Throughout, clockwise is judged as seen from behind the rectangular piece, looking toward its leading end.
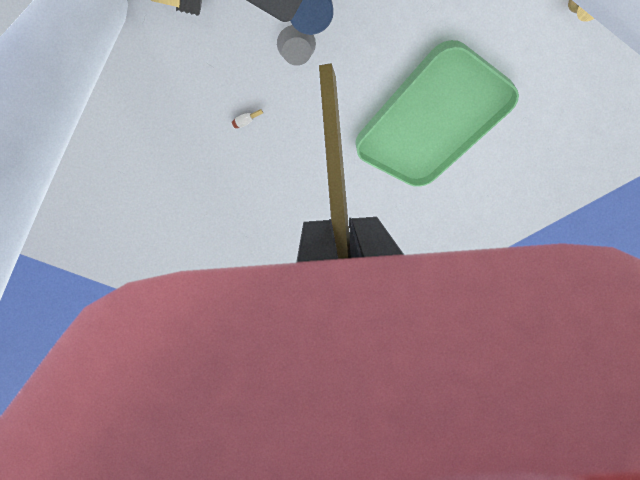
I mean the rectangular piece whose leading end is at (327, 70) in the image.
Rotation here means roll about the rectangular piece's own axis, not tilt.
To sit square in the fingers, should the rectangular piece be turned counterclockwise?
no
